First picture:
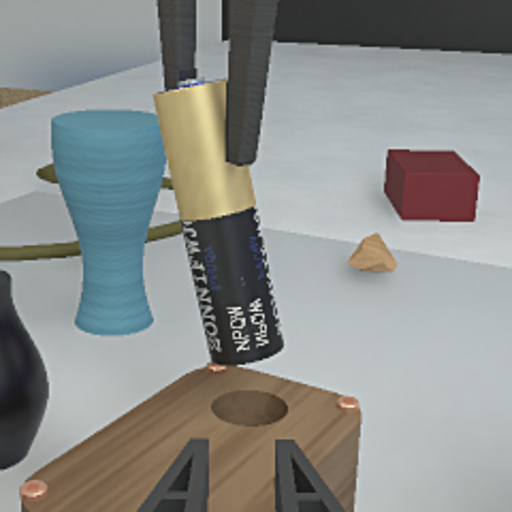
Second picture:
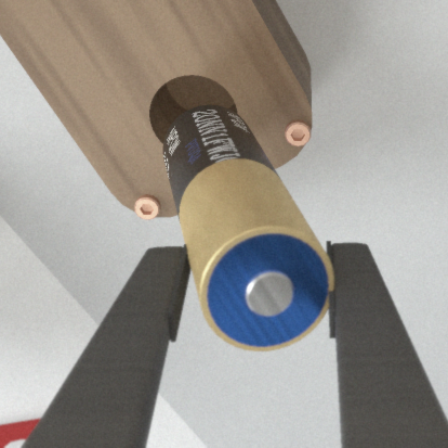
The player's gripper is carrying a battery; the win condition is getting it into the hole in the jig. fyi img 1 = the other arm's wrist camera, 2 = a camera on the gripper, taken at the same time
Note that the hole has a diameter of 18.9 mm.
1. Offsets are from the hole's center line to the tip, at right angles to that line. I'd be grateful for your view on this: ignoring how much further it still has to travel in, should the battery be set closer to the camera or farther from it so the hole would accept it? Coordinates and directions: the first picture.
closer
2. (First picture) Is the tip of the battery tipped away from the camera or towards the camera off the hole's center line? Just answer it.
towards
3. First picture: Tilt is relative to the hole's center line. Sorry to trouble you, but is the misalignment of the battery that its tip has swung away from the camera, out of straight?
No
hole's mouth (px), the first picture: [249, 407]
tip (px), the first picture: [247, 353]
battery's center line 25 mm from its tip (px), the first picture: [227, 254]
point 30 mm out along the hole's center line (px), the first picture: [253, 292]
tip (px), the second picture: [208, 148]
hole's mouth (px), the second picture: [193, 116]
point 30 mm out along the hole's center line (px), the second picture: [175, 180]
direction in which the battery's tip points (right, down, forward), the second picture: [-0.23, -0.28, 0.93]
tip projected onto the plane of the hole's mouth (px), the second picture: [214, 124]
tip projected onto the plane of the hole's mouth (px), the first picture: [246, 398]
